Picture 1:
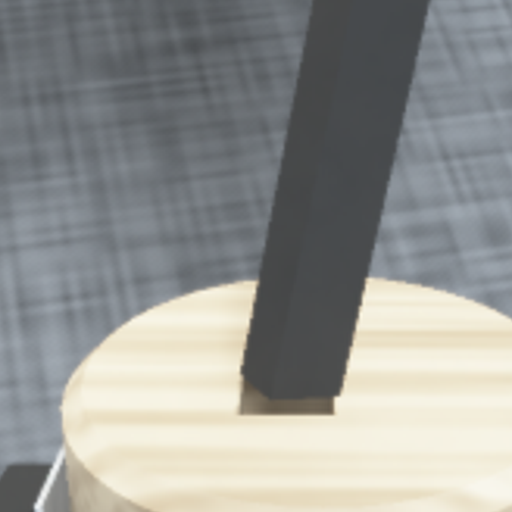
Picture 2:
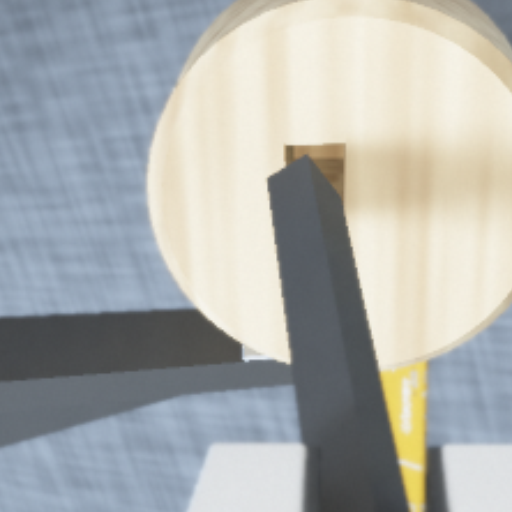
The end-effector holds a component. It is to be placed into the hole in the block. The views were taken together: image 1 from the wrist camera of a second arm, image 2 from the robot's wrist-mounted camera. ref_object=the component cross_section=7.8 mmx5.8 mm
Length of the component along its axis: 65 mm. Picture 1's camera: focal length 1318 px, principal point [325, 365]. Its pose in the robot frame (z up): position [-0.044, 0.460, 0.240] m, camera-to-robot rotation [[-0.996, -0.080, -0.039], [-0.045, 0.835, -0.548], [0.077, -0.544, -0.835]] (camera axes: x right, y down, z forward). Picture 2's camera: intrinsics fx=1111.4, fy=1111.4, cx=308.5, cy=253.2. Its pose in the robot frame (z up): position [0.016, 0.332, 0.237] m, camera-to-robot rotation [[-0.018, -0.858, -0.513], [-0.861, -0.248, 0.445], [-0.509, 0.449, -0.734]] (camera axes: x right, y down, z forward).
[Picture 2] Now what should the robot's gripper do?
Tilt the component's back end 8° left and 11° toward the camera, pivoting on its tip. Roll it 32° clockwise, as seen from its back end. Shift the component 1 mm right. Then guide it straight in.
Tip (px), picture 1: [290, 385]
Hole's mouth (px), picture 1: [287, 395]
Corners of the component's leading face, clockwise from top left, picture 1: [239, 374], [308, 372], [340, 397], [270, 400]
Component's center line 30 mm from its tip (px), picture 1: [357, 66]
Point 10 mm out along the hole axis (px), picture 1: [286, 300]
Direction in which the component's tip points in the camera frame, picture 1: [-0.20, 0.92, 0.34]
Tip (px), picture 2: [304, 187]
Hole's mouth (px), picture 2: [315, 179]
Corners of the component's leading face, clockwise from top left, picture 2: [266, 177], [307, 153], [341, 197], [301, 220]
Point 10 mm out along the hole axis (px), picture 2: [312, 213]
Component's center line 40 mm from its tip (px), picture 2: [347, 429]
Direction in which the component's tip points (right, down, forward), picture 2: [-0.10, -0.60, 0.79]
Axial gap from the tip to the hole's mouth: 2 mm
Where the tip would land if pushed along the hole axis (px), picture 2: [304, 182]
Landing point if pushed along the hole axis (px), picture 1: [290, 402]
